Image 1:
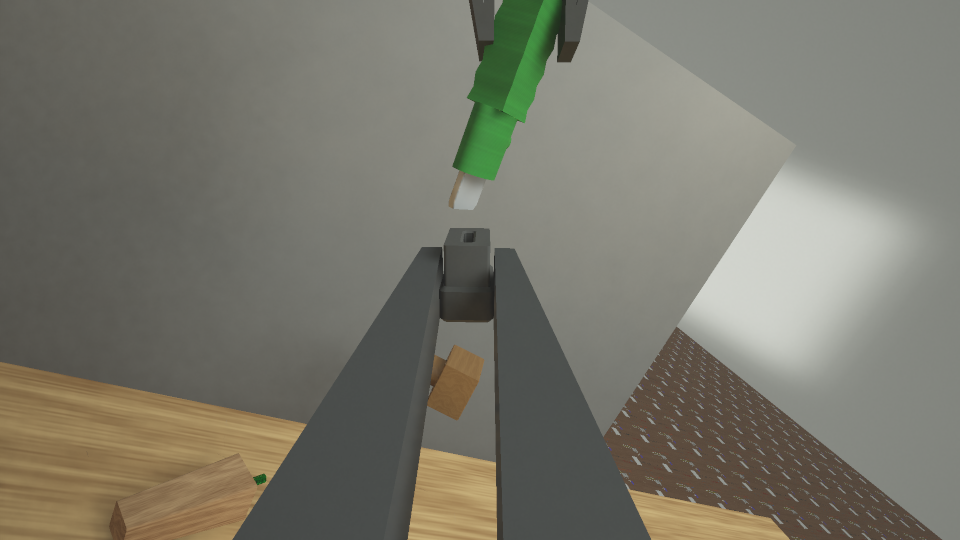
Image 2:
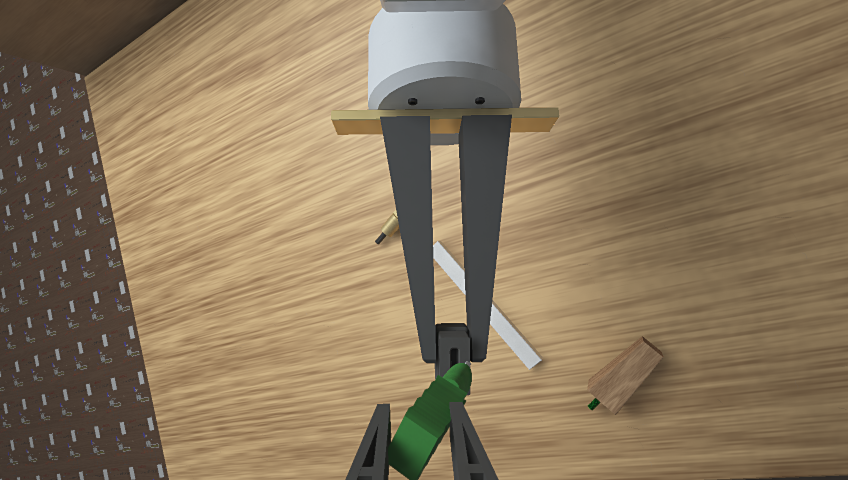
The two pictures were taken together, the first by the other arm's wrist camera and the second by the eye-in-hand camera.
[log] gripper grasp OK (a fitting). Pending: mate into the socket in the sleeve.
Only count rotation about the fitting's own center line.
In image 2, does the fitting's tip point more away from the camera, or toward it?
away

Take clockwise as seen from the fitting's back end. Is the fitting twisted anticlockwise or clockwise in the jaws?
clockwise

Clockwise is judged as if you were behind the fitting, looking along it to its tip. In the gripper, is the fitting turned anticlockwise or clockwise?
clockwise
